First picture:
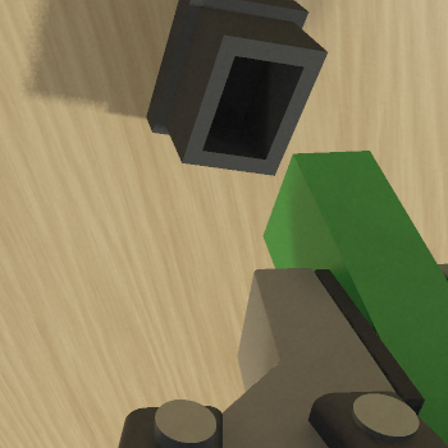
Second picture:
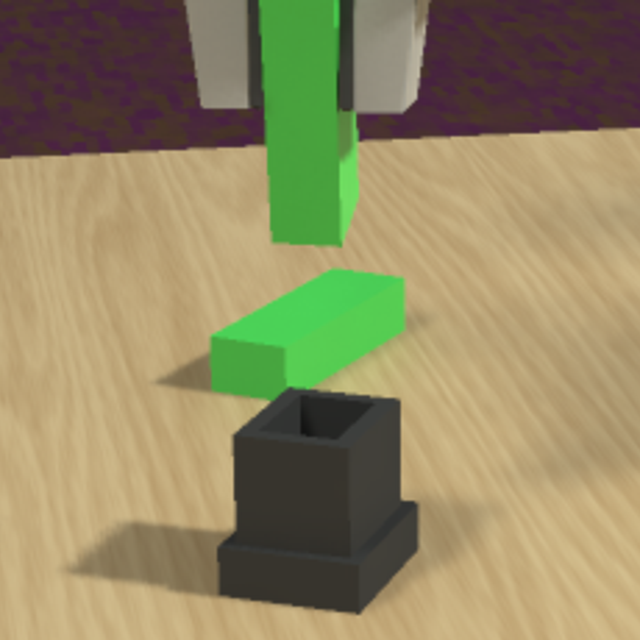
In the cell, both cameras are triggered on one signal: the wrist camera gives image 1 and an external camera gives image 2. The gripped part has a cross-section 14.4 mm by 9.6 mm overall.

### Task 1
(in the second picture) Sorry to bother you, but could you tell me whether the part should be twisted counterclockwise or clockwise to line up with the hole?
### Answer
Clockwise
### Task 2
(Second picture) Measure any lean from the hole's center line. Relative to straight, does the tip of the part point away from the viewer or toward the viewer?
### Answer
away
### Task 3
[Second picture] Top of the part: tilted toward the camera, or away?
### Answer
Toward
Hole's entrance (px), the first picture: [251, 110]
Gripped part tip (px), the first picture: [313, 196]
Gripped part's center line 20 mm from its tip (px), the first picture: [369, 316]
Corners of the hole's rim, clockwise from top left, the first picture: [235, 55], [304, 66], [265, 159], [202, 150]
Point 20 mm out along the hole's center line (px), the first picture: [291, 167]
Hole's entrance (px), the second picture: [318, 416]
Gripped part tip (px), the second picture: [315, 220]
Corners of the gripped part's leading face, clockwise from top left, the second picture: [290, 194], [358, 197], [341, 247], [271, 243]
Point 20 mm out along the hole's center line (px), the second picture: [315, 277]
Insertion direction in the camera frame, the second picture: [0.00, 0.89, 0.46]
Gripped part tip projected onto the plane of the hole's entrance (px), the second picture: [318, 416]
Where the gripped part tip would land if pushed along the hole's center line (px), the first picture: [252, 110]
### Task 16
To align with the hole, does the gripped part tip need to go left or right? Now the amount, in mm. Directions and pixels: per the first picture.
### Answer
Left, 0.1 mm
